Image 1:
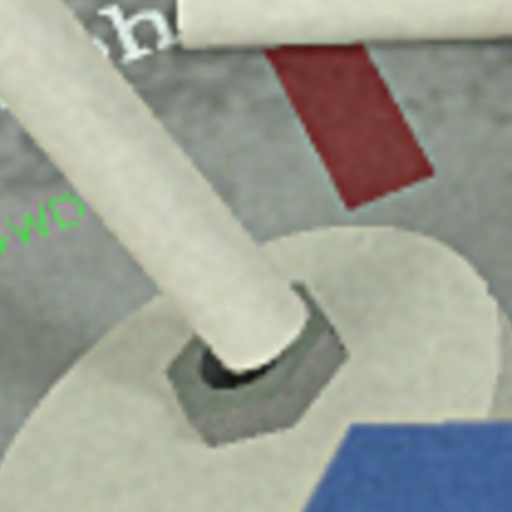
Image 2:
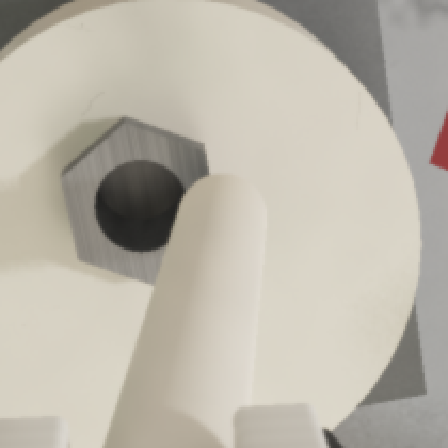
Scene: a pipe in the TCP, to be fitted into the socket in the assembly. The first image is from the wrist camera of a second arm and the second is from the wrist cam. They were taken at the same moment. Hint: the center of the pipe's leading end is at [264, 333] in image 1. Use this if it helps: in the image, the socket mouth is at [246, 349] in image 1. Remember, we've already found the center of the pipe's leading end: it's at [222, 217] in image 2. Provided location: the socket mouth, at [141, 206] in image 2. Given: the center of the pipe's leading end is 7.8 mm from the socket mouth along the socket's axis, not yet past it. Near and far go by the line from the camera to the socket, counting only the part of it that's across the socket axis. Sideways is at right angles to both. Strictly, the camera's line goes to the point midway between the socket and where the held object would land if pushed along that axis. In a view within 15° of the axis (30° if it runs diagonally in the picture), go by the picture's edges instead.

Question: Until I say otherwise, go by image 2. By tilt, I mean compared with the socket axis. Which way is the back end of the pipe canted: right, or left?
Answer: It's canted left.
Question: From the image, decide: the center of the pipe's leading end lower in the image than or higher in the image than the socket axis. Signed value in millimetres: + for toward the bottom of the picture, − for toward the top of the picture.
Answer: -0.2
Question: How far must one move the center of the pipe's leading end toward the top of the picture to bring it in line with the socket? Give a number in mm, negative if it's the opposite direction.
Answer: -0.2
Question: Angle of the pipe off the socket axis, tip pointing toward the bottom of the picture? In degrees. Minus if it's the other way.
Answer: 0
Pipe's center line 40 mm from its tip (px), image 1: [68, 94]
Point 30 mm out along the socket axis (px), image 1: [121, 187]
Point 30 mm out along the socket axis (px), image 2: [144, 263]
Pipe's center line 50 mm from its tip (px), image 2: [199, 334]
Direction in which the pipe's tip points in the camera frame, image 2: [0.06, -0.38, 0.92]
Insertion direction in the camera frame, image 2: [-0.05, -0.38, 0.92]
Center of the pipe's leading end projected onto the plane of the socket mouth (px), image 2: [219, 204]
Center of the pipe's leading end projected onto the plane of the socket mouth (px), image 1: [295, 374]
